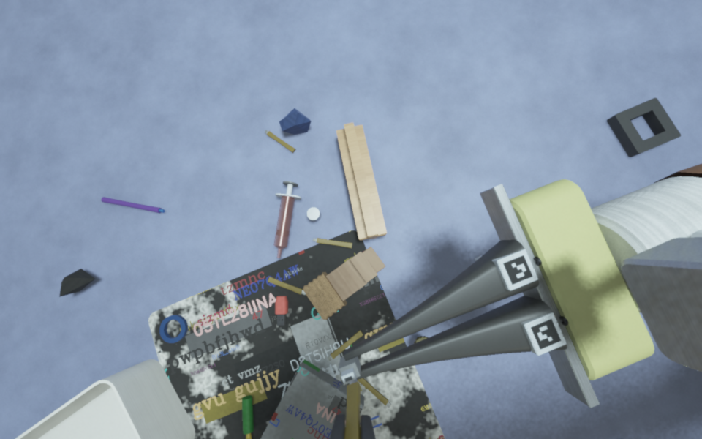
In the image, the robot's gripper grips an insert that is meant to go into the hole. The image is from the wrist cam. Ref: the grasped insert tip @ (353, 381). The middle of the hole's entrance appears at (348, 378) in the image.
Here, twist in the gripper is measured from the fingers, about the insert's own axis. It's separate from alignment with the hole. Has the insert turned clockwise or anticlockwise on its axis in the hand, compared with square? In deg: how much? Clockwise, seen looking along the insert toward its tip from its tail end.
Hard to tell from this view: somewhere between 17° anticlockwise and 48° anticlockwise. I'd look again from closer, or from another side.
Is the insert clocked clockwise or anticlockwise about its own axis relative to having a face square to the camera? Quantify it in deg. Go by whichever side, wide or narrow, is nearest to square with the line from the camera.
Can't tell exactly from this view: probably between 14° anticlockwise and 45° anticlockwise. A closer look or another angle would help.
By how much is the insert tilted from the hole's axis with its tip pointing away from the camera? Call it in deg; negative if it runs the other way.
-4
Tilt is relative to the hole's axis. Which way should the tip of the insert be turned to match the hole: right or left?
Right
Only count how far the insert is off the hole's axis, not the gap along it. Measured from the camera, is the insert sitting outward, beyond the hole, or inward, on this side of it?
Inward
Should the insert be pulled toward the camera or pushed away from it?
pushed
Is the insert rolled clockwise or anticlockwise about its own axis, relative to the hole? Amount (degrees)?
Can't tell exactly from this view: somewhere between 5° clockwise and 26° anticlockwise. A closer look or another angle would help.
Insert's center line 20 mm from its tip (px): (353, 408)
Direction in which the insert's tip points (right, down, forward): [0.02, 0.01, 1.00]
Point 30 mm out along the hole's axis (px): (345, 413)
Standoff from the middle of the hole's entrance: 6 mm
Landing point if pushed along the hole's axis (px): (353, 376)
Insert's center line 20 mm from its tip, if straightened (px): (352, 404)
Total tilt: 4°
